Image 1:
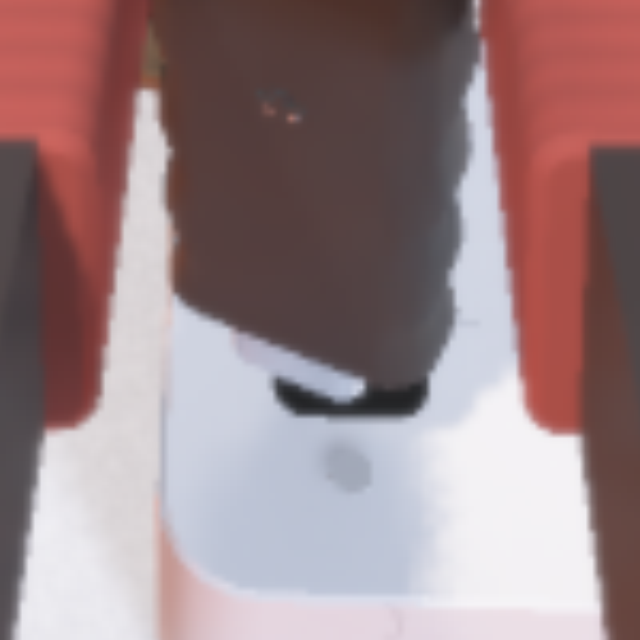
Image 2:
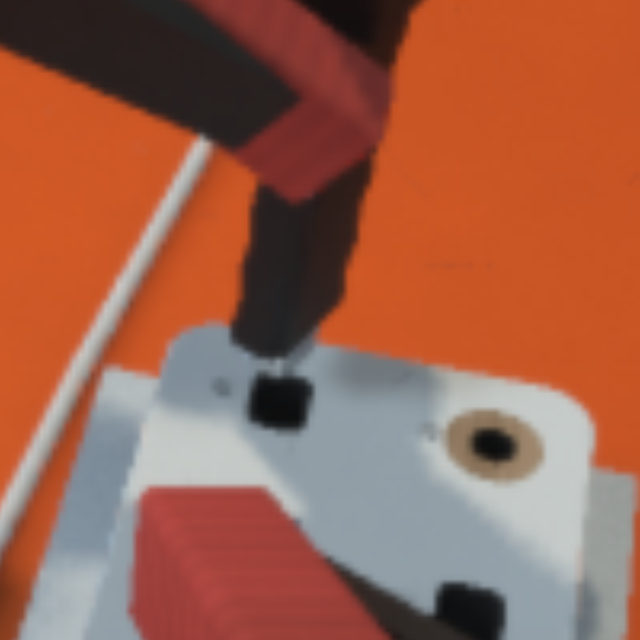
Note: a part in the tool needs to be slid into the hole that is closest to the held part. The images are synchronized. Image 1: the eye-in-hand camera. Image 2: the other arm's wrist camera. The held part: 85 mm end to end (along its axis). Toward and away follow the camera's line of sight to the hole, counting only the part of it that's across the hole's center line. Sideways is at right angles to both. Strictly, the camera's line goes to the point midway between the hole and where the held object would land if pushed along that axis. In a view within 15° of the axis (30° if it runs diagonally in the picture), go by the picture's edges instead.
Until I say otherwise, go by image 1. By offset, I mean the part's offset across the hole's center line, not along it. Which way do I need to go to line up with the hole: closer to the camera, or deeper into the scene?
Deeper into the scene.
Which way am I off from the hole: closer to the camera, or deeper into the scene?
Closer to the camera.
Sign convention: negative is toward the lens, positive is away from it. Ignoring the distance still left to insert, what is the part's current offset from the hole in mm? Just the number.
-1.3
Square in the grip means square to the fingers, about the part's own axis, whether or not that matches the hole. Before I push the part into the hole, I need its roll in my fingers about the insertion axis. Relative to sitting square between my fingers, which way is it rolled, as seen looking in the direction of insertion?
Clockwise
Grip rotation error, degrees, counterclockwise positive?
-23°
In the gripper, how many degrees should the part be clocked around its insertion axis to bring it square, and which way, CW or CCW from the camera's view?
23° CCW
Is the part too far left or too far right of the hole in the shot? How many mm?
Left, 2.0 mm
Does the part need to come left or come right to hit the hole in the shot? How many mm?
Right, 2.0 mm
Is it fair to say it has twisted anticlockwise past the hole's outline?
No
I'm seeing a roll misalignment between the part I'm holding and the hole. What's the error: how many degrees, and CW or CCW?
23° CW
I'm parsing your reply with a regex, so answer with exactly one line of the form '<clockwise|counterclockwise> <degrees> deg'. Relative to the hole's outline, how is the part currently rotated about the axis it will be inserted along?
clockwise 23 deg
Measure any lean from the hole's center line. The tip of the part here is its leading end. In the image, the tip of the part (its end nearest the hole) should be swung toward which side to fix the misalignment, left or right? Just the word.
left
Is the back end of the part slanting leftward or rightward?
It slants leftward.
